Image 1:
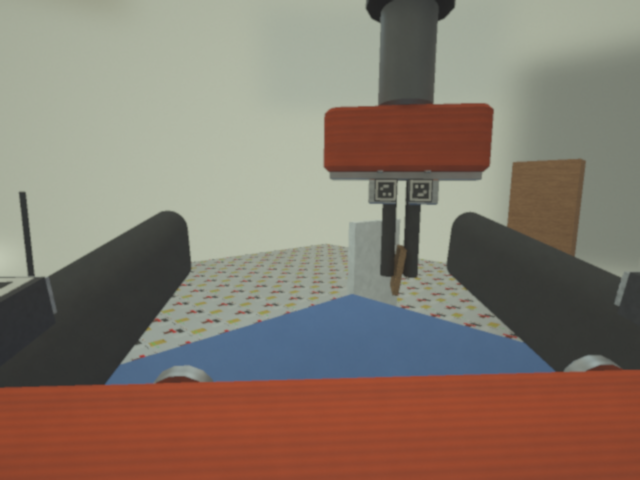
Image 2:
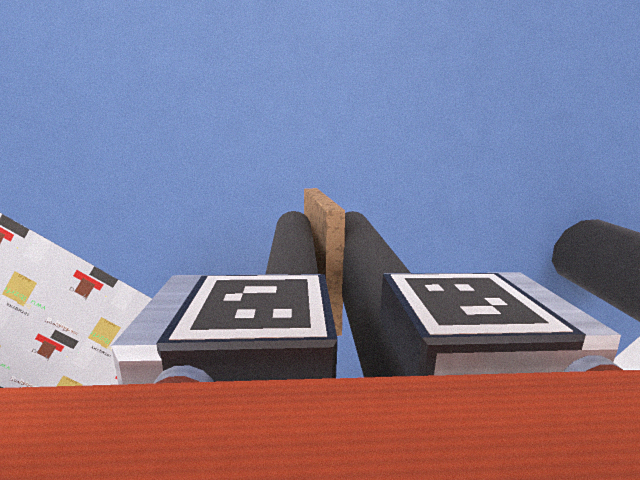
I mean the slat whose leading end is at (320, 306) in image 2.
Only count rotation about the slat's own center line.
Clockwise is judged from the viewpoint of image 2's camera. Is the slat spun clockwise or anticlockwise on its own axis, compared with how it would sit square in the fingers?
Anticlockwise

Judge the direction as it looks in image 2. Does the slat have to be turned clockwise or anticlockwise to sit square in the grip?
Clockwise
